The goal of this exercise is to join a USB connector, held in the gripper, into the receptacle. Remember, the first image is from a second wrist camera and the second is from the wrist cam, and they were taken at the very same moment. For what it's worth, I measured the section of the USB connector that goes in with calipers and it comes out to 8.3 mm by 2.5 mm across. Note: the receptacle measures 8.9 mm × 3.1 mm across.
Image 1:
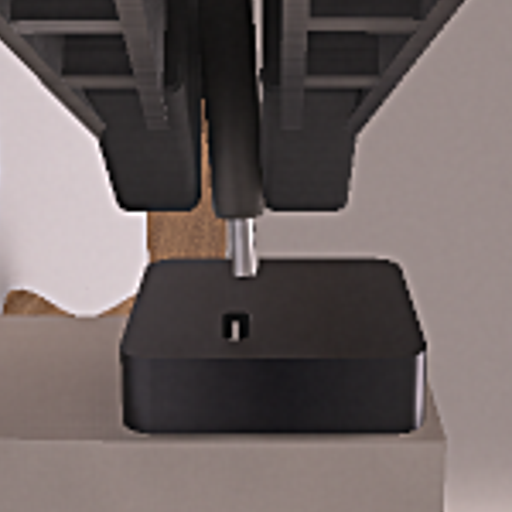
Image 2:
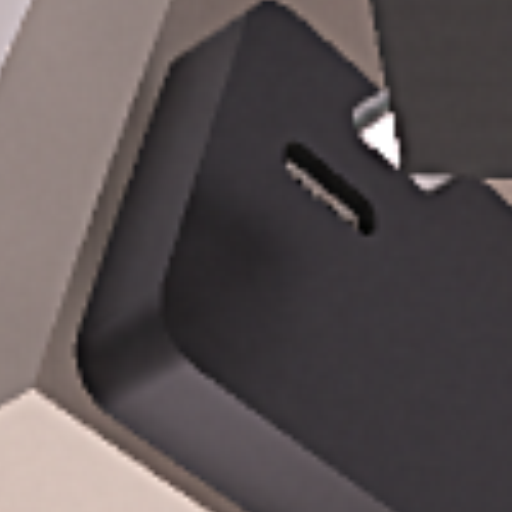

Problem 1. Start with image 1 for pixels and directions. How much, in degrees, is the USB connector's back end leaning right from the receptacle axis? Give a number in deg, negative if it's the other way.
-4
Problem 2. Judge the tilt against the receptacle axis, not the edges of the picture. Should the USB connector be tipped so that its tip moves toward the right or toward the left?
Its tip should move toward the left.
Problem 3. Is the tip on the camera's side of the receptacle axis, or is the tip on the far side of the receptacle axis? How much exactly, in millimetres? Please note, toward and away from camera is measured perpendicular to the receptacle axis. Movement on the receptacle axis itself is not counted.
Camera's side, 0.7 mm
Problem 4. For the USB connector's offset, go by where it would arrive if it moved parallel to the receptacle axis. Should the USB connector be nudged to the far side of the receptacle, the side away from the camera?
Yes
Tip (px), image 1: (245, 266)
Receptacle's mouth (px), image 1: (235, 325)
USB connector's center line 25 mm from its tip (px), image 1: (228, 30)
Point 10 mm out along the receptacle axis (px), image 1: (234, 235)
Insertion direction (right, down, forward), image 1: [0.00, 0.97, 0.24]
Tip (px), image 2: (394, 152)
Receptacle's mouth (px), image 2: (331, 188)
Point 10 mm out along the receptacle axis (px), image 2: (439, 126)
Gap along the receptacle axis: 6.8 mm
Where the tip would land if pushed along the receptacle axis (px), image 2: (321, 195)
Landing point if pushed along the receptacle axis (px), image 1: (245, 327)
